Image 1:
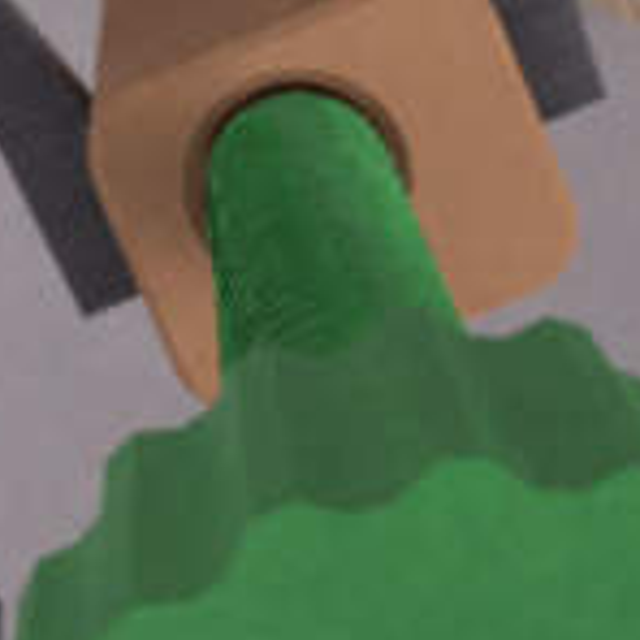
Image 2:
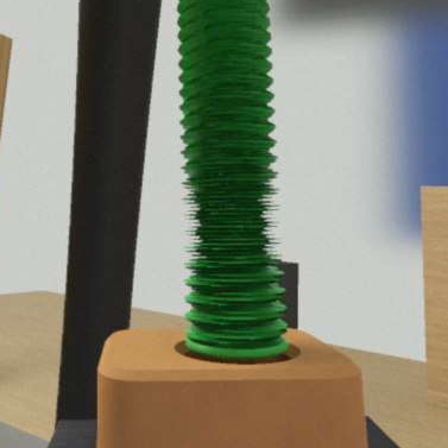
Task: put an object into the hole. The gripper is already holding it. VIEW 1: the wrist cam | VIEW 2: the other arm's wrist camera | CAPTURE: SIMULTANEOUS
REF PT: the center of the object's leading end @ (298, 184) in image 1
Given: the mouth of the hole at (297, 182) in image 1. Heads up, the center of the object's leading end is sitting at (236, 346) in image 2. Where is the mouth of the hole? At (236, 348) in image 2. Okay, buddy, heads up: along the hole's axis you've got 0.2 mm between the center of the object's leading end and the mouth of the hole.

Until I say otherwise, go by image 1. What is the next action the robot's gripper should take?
It's lined up and straight, so slide it straight in.
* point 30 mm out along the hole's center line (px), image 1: (327, 297)
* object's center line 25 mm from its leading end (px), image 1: (321, 276)
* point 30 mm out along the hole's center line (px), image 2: (229, 190)
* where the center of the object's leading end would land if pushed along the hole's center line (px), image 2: (236, 347)
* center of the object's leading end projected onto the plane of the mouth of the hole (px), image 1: (298, 184)
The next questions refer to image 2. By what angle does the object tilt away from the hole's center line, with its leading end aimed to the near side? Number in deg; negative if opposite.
0
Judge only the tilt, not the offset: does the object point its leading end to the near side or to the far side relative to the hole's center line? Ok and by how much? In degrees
0 deg
